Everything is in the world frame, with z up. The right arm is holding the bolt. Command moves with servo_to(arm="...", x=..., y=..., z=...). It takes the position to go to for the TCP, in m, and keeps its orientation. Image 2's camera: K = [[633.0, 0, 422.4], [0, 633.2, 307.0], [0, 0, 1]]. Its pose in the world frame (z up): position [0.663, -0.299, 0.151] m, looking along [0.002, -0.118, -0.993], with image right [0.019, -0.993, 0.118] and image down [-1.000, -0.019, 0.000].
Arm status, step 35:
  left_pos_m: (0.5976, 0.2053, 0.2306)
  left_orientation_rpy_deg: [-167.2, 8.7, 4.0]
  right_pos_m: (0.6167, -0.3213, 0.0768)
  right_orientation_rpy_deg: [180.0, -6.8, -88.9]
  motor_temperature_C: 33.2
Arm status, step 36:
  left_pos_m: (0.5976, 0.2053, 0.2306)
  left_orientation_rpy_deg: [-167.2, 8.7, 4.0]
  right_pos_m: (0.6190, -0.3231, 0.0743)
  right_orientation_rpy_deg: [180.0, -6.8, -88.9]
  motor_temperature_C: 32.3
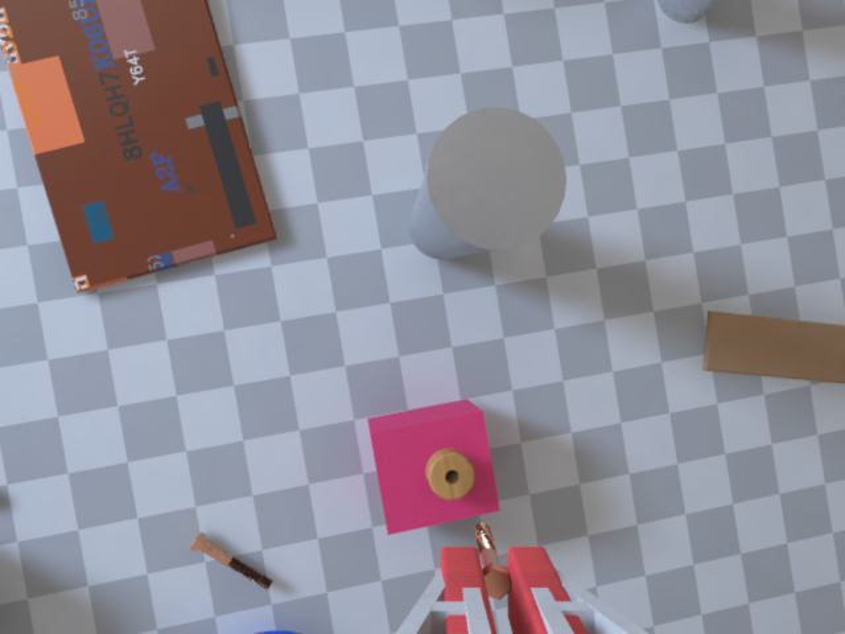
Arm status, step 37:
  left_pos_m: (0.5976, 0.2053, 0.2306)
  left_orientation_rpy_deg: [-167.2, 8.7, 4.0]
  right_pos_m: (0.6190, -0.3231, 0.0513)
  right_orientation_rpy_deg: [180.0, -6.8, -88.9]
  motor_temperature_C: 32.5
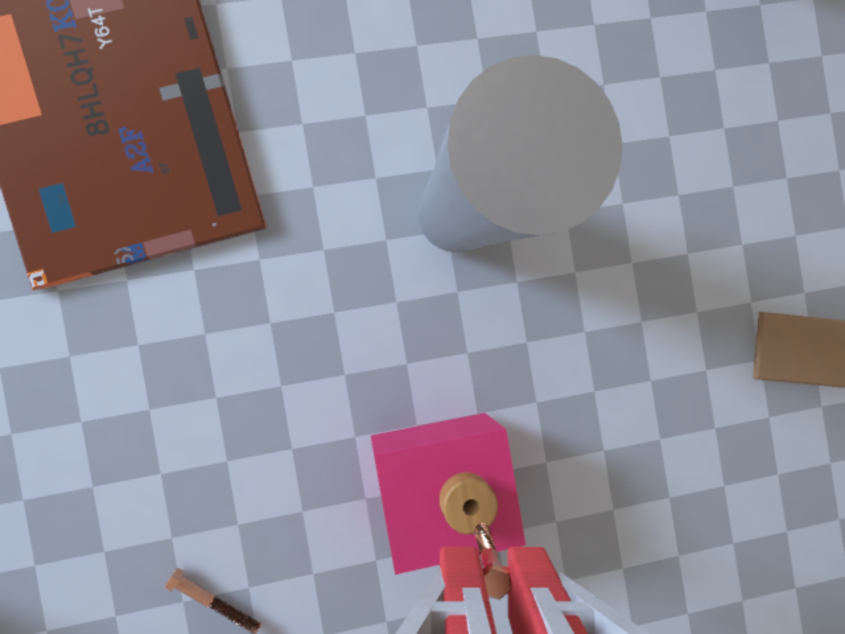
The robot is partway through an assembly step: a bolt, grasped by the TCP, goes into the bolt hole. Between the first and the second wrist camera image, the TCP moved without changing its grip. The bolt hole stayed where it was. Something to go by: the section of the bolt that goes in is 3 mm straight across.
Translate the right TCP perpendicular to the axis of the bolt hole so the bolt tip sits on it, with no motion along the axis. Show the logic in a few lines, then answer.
Now at (0.6190, -0.3231, 0.0513)
Move by (0.0022, 0.0008, 0.0000)
x: 0.6190 + 0.0022 = 0.6212
y: -0.3231 + 0.0008 = -0.3223
z: 0.0513 + 0.0000 = 0.0513
=> servo_to(arm="right", x=0.6212, y=-0.3223, z=0.0513)

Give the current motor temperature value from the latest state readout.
32.5 C

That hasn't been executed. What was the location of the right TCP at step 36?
(0.6190, -0.3231, 0.0743)

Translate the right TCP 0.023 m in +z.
servo_to(arm="right", x=0.6190, y=-0.3231, z=0.0743)
